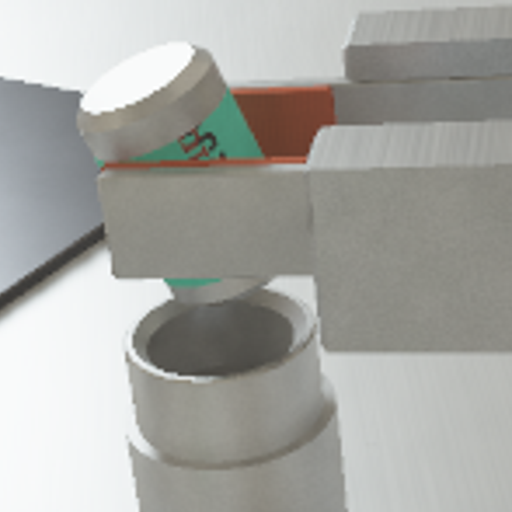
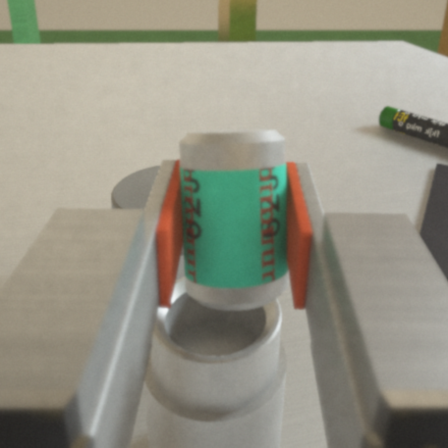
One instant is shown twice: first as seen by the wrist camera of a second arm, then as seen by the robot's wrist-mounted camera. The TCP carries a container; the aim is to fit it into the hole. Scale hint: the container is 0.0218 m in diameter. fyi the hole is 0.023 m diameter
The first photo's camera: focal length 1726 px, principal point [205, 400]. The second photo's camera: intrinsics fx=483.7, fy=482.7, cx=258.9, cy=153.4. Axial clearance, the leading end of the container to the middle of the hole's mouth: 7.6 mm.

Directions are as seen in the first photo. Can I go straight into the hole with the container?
No. Swing the container's upper end 19° to the right, pivoting on its bottom. Move the container 4.4 mm to the left and 3.8 mm nearer to the camera. Then guide it straight in.
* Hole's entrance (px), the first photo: [218, 329]
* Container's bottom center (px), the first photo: [240, 271]
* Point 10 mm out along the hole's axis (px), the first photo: [211, 272]
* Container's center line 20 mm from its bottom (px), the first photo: [182, 162]
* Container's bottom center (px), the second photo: [237, 293]
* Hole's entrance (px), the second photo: [216, 310]
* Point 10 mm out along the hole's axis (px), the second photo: [216, 273]
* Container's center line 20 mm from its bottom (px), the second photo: [234, 201]
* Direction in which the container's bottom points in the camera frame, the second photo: [0.03, 1.00, 0.09]
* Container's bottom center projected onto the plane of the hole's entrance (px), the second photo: [236, 320]
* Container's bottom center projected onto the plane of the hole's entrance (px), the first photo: [245, 313]

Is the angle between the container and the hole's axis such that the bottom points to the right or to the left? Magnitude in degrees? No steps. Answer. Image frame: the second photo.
3° right

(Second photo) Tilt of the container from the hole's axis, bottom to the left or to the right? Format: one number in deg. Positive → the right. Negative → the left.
+3

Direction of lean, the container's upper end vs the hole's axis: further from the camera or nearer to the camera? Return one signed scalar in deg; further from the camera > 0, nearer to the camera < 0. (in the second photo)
+19

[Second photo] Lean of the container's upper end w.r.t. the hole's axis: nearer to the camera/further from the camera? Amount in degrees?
19° further
